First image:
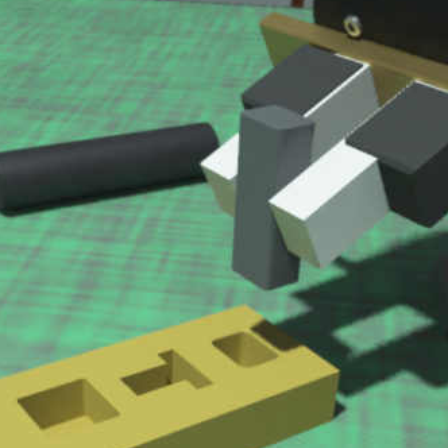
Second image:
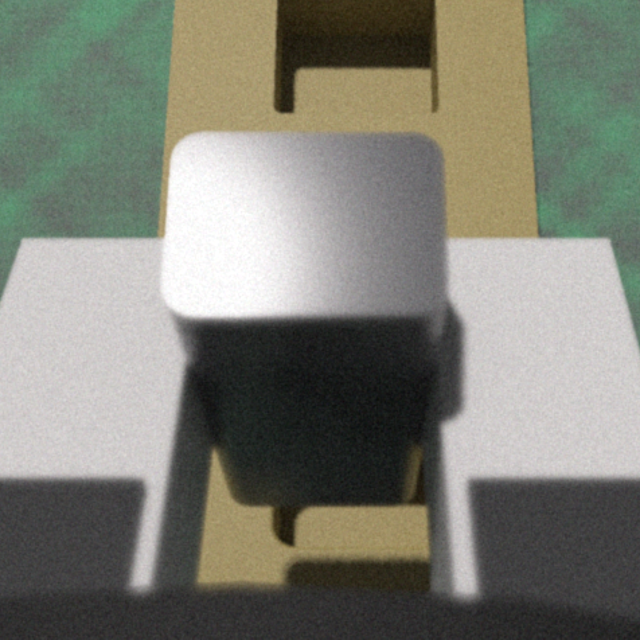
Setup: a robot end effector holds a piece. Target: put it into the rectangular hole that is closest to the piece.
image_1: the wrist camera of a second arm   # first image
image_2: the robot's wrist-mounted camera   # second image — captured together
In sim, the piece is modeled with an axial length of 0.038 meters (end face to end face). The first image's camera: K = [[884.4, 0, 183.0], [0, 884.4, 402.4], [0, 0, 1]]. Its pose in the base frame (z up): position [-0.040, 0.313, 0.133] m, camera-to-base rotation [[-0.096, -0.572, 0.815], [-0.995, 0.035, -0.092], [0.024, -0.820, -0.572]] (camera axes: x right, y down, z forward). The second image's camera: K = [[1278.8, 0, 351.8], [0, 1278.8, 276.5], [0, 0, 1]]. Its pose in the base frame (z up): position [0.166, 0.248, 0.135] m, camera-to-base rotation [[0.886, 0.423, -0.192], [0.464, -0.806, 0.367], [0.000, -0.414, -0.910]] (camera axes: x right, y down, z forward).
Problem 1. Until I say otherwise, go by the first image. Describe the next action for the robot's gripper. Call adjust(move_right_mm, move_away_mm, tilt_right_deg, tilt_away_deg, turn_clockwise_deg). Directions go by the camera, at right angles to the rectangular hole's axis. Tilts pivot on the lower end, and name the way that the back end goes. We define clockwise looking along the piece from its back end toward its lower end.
adjust(-3.4, 0.7, 0, 0, 0)
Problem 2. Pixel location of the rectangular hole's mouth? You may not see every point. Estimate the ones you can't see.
x=245, y=348
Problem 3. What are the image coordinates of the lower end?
x=264, y=274
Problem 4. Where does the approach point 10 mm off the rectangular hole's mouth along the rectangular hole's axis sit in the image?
x=247, y=314
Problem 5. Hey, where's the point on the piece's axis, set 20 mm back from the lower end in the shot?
x=270, y=195
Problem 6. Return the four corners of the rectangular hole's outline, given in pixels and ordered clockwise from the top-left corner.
x=208, y=341, x=245, y=329, x=281, y=356, x=244, y=369
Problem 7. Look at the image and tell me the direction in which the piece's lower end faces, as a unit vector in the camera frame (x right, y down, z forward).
[-0.02, 0.82, 0.58]
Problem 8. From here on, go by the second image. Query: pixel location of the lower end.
x=322, y=439
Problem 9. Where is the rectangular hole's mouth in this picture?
x=355, y=485
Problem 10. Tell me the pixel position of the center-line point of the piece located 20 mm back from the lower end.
x=315, y=346
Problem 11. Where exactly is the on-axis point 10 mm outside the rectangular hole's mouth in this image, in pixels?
x=355, y=455
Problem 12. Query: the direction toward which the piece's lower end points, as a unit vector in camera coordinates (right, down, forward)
[0.00, 0.42, 0.91]
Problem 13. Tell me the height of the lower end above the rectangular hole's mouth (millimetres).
21.7
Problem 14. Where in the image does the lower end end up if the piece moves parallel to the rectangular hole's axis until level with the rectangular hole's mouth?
x=327, y=507
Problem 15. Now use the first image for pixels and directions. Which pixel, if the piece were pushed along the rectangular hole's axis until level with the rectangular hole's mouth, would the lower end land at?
x=258, y=351
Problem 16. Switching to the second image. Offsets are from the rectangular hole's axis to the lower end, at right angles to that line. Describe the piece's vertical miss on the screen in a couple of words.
Too far down
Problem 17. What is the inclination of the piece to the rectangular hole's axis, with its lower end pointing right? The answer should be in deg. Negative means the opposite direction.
0.0
